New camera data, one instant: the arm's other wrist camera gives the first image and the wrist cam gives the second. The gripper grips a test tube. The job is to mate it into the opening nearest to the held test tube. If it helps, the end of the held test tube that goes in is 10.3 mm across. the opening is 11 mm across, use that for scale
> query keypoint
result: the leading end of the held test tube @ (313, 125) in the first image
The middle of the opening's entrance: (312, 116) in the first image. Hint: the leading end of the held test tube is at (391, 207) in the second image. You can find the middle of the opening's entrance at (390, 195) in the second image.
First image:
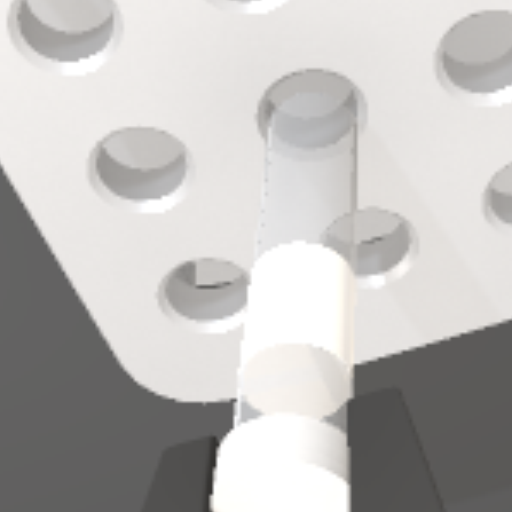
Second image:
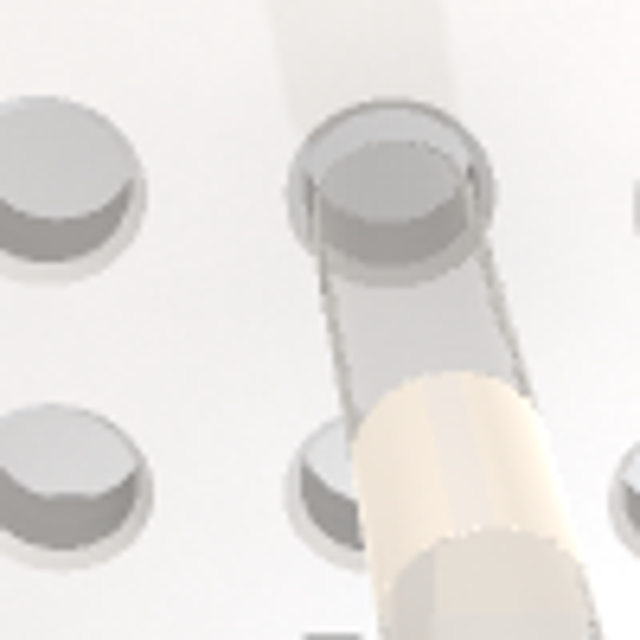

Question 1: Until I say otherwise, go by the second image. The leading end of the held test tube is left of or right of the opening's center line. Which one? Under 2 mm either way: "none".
none
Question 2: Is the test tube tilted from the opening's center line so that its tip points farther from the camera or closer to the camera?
Closer
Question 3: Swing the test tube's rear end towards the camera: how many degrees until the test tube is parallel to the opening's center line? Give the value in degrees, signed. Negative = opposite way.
3.1
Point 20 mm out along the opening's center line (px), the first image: (323, 223)
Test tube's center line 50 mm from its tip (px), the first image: (290, 446)
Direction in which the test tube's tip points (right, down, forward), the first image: [0.11, -0.55, 0.83]
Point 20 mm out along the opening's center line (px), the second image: (398, 345)
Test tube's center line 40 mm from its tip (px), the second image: (480, 590)
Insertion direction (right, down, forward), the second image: [-0.02, -0.55, 0.84]
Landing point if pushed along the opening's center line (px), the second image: (390, 194)
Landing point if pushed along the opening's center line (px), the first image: (312, 116)
